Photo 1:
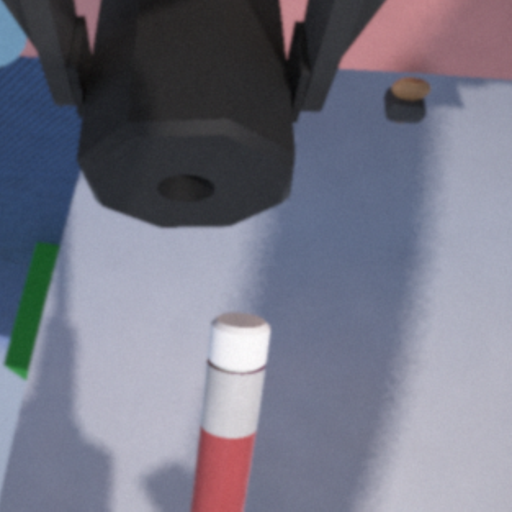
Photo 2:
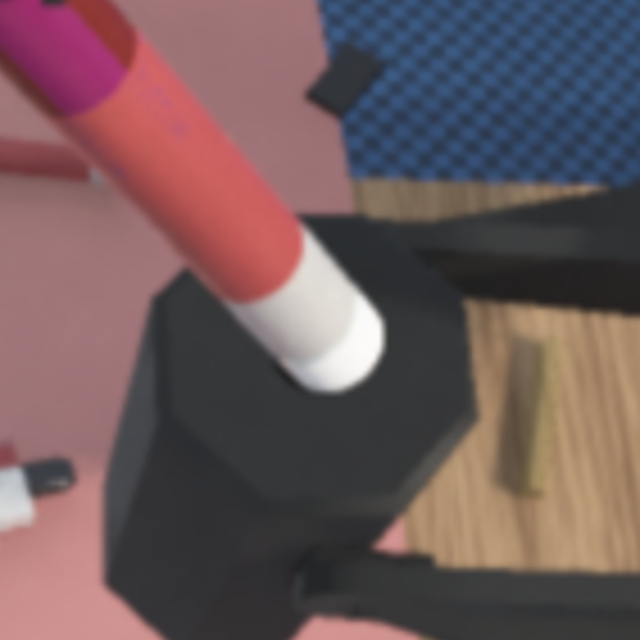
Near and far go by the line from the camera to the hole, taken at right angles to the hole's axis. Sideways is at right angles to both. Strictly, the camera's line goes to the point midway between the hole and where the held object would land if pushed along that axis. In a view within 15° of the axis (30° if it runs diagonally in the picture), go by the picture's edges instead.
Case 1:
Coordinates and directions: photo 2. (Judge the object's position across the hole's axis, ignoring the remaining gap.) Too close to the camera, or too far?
Too close.
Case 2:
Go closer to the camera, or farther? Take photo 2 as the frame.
Farther.
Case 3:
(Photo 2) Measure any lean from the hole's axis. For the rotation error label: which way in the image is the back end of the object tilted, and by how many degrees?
Left, 32°
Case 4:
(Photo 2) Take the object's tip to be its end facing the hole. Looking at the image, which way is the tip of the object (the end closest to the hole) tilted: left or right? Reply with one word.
right
